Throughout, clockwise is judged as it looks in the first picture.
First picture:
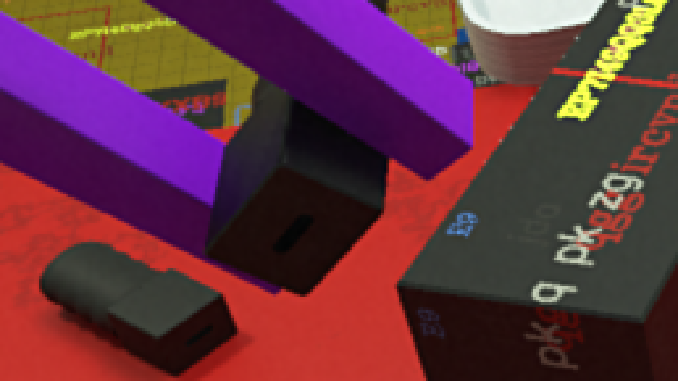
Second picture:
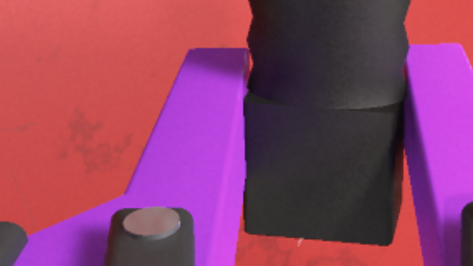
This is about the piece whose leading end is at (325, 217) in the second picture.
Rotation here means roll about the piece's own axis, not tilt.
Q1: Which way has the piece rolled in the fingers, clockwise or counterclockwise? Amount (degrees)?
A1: counterclockwise, 10.2°
